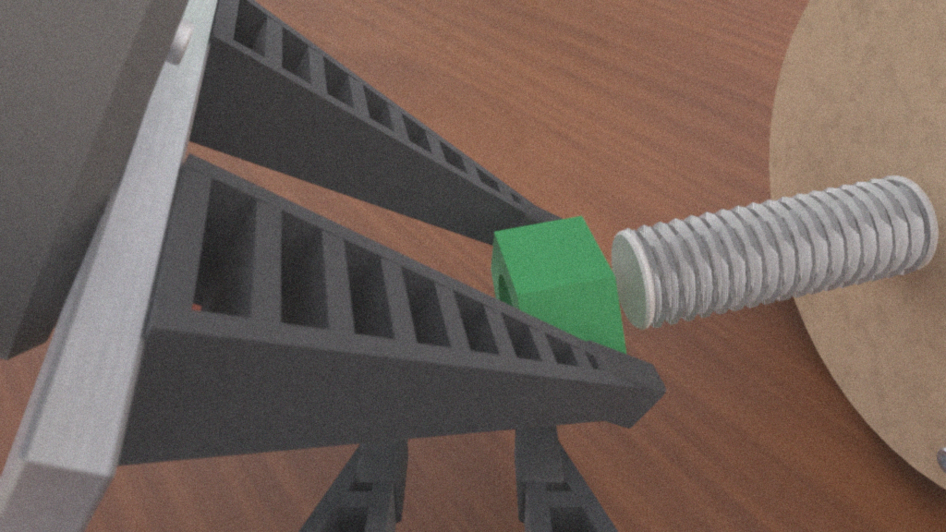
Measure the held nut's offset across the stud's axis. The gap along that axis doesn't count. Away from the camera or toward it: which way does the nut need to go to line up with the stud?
toward

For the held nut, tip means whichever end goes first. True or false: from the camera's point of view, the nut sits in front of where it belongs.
False

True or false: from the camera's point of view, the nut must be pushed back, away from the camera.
False

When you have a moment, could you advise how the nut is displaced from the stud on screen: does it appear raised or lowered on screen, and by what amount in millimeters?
Lowered, 4.3 mm

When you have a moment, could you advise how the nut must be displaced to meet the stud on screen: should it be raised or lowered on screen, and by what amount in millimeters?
Raised, 4.3 mm

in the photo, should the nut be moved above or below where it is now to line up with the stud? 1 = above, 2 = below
1
